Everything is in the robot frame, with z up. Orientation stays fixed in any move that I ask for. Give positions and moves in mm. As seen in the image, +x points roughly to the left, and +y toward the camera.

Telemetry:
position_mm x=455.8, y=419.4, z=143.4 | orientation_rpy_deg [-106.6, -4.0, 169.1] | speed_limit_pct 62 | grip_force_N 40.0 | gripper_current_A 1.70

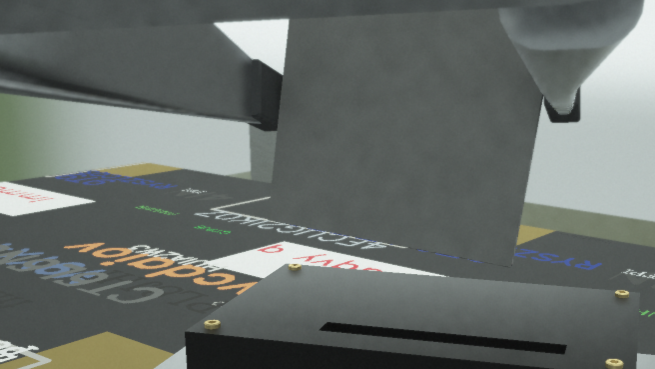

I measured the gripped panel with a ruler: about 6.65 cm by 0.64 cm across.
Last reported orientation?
[-106.6, -4.0, 169.1]

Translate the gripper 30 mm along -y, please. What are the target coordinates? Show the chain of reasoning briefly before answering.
Now at x=455.8, y=419.4, z=143.4
Move by x=0.0, y=-30.0, z=0.0
x: 455.8 + 0.0 = 455.8
y: 419.4 - 30.0 = 389.4
z: 143.4 + 0.0 = 143.4
Answer: x=455.8, y=389.4, z=143.4
